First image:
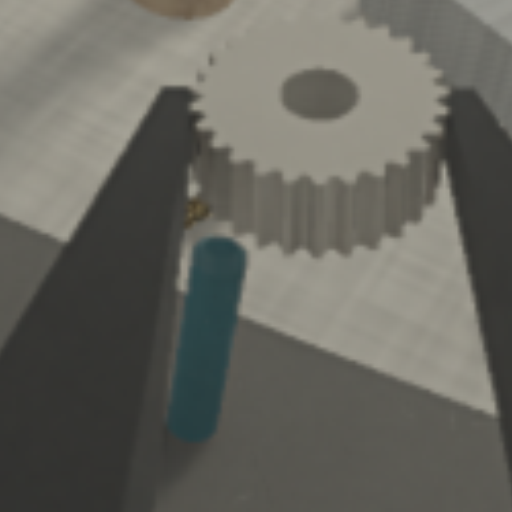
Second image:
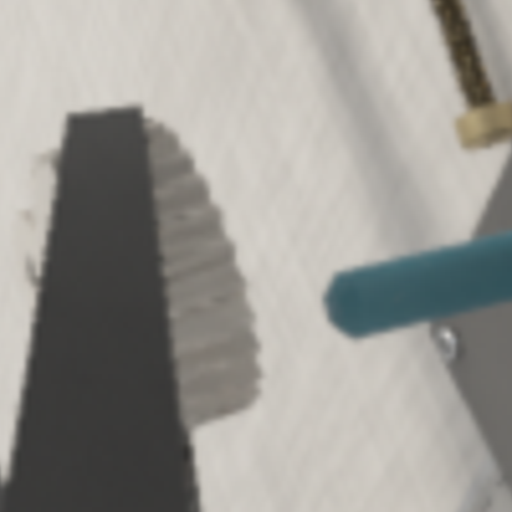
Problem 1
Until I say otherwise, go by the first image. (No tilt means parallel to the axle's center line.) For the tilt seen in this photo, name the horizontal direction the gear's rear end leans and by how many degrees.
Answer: Left, 7°

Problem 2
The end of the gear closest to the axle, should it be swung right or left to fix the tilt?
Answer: It should be swung left.

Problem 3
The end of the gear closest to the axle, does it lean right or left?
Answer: It leans right.

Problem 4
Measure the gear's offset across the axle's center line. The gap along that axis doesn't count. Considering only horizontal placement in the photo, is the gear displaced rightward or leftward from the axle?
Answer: It's displaced rightward.

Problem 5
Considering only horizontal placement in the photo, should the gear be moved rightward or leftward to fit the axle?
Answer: It should be moved leftward.
